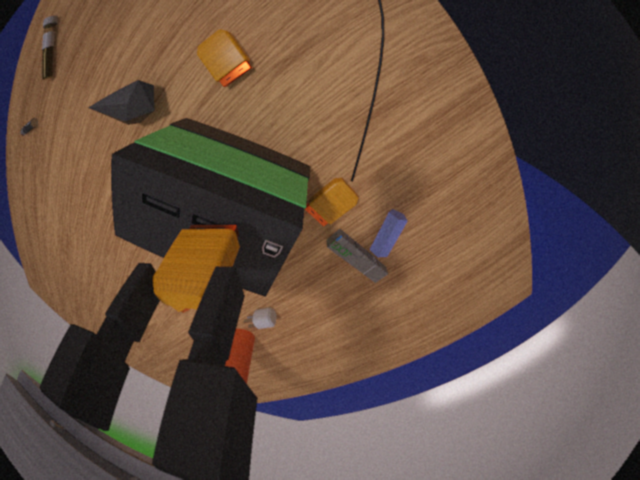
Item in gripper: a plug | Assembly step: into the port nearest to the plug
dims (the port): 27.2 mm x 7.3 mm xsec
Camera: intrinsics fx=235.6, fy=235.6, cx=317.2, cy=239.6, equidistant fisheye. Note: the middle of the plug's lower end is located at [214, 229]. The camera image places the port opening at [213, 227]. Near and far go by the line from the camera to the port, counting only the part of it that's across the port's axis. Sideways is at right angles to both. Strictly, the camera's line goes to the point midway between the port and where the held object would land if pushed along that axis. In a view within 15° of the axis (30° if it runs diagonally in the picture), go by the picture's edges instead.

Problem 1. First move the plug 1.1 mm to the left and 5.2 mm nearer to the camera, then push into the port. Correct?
No. That move goes the wrong way. Swing the plug's back end 4° nearer to the camera, pivoting on its tip. Roll it 26° clockwise, as seen from its back end. Move the plug 1.1 mm to the left and 5.2 mm further from the camera. Then slide it straight in.
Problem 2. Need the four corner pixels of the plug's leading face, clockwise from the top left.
[190, 224], [236, 224], [239, 235], [194, 235]
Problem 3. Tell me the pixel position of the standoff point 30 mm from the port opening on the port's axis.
[192, 264]
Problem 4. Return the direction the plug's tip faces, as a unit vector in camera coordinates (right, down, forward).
[0.02, -0.66, 0.75]
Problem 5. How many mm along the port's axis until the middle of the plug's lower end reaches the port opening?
7.6 mm
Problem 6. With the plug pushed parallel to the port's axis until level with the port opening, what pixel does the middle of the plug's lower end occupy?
[218, 221]
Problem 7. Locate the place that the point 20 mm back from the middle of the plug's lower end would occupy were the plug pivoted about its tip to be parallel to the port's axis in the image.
[199, 255]
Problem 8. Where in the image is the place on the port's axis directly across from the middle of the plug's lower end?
[208, 235]
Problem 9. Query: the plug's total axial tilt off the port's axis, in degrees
5
